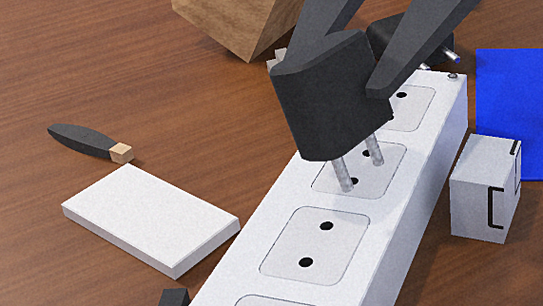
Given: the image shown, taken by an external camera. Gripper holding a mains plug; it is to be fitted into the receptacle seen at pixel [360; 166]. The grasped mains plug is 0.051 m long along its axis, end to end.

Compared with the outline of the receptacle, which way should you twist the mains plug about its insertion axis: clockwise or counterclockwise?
Twist it counterclockwise.

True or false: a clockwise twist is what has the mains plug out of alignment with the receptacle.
True

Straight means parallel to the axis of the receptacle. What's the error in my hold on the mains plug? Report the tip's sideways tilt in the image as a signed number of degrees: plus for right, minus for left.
13°

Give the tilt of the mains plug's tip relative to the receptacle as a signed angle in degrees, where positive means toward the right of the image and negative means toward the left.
+13°

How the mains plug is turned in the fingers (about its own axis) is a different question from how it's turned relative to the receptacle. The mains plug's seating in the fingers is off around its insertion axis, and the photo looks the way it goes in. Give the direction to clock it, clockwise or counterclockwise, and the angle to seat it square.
counterclockwise, 18°

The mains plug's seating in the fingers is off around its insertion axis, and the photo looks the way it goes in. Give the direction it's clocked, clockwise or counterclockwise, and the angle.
clockwise, 18°

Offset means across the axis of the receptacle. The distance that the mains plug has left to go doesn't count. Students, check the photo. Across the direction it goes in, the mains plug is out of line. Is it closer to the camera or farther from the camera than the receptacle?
Closer

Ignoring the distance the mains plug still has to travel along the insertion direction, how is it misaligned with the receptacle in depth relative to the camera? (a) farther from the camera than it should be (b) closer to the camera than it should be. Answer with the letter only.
b

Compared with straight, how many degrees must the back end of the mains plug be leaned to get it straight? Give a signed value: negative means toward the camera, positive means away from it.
-15°

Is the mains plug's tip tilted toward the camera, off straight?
Yes.

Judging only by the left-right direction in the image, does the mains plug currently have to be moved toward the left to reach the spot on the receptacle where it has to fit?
Yes
